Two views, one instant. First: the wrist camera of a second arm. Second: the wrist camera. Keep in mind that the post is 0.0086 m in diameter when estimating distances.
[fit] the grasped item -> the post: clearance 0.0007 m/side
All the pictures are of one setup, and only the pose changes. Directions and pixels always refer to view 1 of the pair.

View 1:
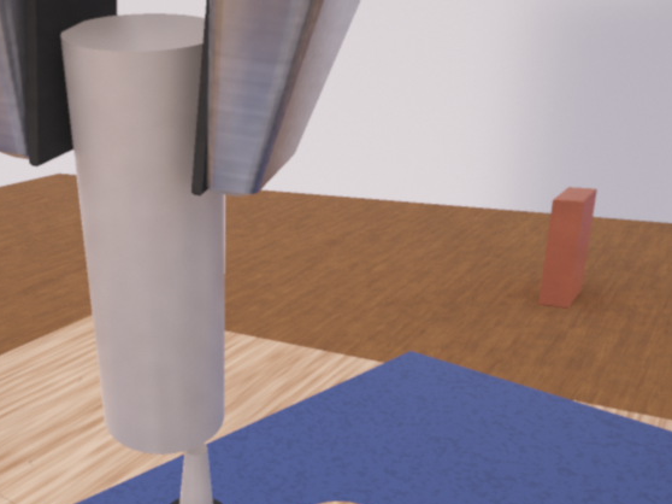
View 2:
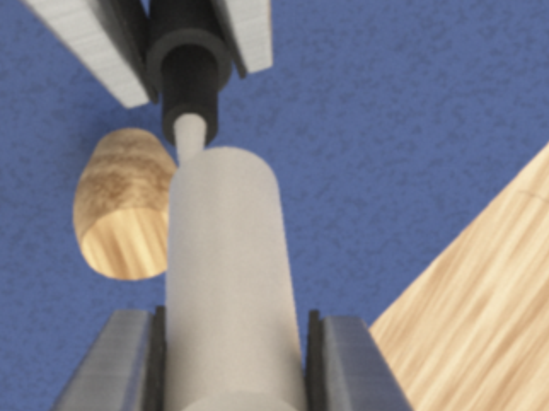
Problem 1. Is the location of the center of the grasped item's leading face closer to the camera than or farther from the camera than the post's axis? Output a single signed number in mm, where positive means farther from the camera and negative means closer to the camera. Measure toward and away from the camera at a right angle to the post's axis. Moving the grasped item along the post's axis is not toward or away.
2.4
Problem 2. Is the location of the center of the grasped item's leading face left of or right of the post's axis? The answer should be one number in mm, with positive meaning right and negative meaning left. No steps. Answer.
-3.6
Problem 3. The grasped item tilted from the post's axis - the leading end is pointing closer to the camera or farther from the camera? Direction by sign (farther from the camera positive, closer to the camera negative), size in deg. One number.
4
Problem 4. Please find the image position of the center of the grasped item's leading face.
(164, 415)
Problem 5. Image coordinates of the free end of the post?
(196, 448)
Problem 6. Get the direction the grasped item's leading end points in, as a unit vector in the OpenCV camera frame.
[0.02, 0.82, 0.58]

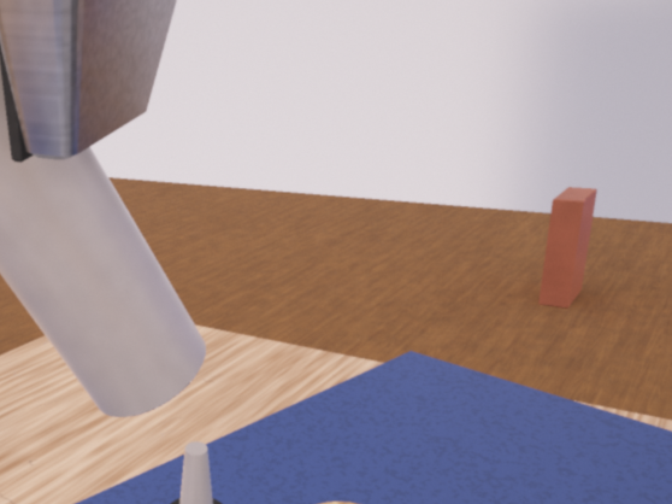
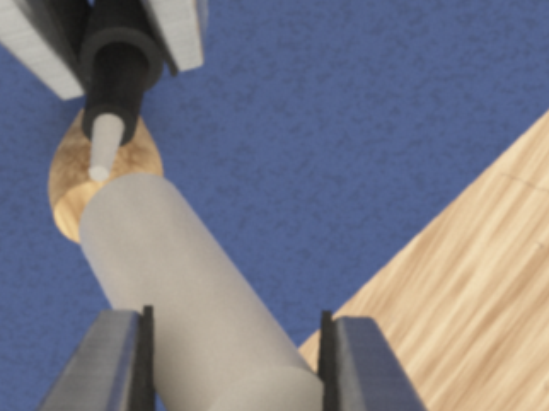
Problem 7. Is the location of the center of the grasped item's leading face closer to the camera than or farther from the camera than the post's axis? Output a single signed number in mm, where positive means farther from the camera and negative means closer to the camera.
1.8
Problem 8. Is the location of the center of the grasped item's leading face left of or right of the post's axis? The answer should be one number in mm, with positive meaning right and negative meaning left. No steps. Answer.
-4.9
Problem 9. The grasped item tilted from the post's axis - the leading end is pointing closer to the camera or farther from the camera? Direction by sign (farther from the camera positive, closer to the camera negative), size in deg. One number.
4
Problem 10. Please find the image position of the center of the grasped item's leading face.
(150, 373)
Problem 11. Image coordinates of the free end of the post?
(196, 448)
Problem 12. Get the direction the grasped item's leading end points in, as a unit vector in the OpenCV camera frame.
[0.44, 0.72, 0.53]

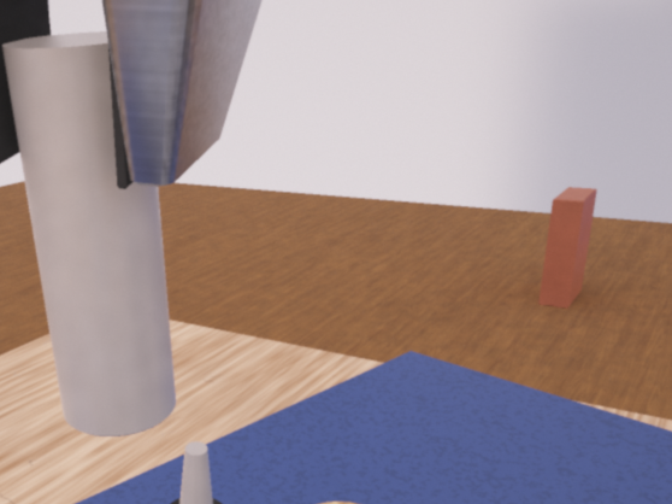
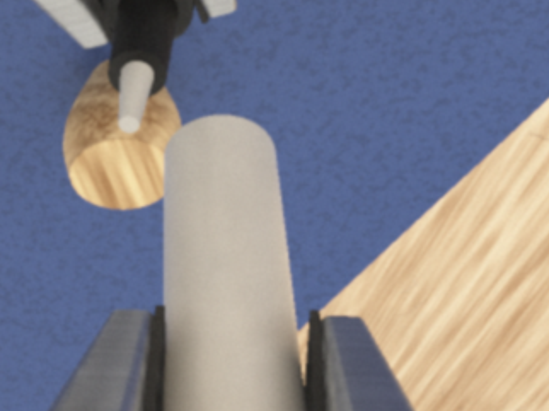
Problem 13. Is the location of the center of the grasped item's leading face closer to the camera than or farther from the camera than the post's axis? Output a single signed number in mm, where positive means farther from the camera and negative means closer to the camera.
7.9
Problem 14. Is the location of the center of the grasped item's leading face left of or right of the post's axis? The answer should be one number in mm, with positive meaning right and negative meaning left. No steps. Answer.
-8.8
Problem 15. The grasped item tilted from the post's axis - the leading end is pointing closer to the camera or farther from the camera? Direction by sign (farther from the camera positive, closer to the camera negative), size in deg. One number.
-4
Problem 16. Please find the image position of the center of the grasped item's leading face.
(120, 406)
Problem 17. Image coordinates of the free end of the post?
(196, 448)
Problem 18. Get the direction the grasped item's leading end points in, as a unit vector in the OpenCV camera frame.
[0.06, 0.88, 0.47]

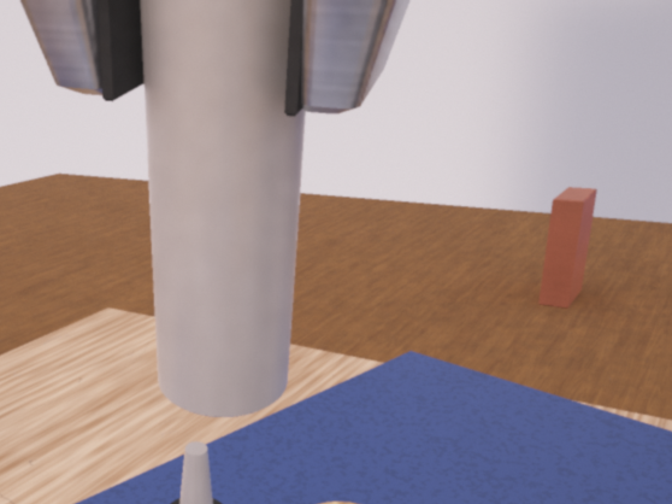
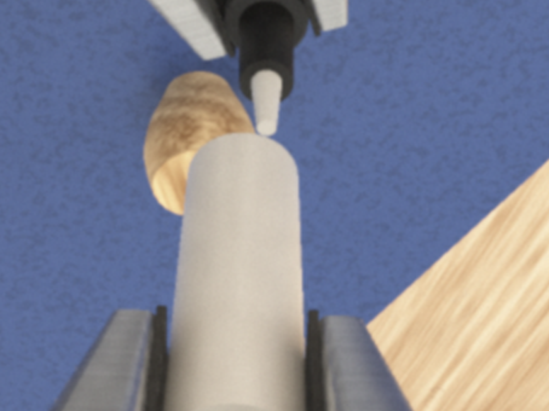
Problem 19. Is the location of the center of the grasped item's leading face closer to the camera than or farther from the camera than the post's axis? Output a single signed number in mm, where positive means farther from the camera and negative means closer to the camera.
-1.0
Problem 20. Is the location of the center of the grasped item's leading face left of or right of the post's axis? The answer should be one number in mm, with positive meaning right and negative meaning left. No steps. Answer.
2.8
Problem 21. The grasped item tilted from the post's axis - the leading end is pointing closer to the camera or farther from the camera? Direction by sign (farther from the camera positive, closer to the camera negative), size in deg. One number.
3
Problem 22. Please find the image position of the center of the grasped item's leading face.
(222, 379)
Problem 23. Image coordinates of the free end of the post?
(196, 448)
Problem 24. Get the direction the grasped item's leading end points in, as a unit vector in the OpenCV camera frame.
[0.01, 0.83, 0.56]

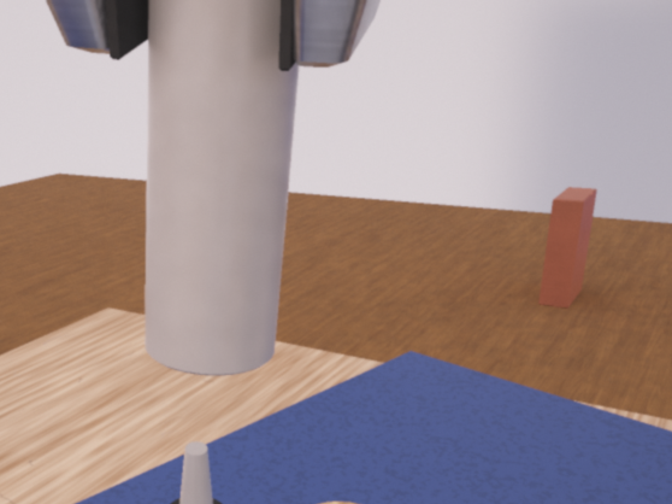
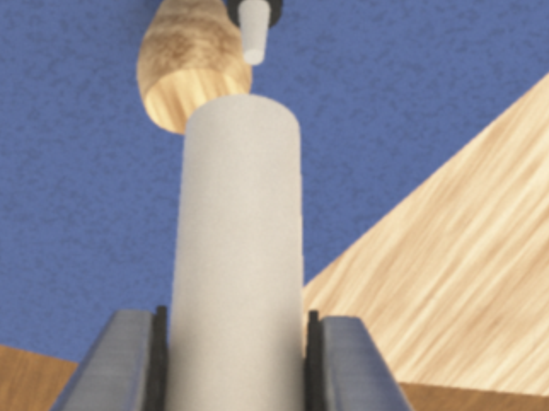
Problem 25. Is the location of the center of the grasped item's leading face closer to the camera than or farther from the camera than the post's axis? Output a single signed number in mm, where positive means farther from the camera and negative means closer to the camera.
0.6
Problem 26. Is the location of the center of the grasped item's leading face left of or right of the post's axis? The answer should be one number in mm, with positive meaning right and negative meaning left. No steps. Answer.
1.4
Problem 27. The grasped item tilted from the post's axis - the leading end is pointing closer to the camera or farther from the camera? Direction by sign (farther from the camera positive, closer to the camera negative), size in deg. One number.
-7
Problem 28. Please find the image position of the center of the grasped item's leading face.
(209, 348)
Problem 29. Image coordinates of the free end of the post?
(196, 448)
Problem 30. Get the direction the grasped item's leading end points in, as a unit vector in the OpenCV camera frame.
[-0.04, 0.91, 0.42]
